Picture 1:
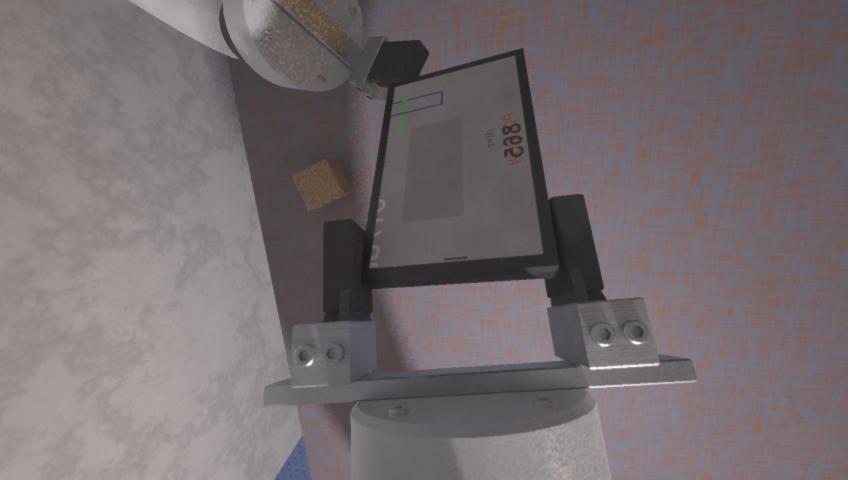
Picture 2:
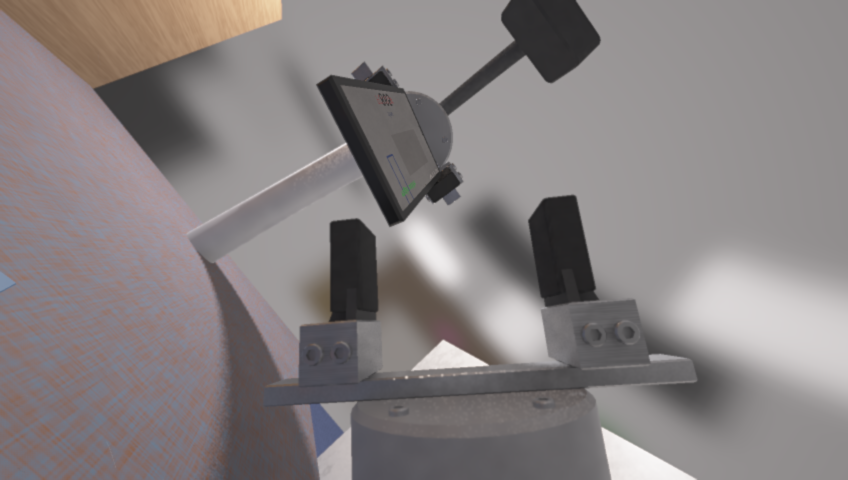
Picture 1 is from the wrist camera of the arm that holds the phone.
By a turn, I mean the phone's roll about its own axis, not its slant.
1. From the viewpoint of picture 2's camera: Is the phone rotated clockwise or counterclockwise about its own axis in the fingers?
Clockwise
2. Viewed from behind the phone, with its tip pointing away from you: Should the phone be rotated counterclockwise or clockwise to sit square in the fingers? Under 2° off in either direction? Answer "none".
Clockwise
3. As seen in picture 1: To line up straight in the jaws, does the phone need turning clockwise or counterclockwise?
Clockwise
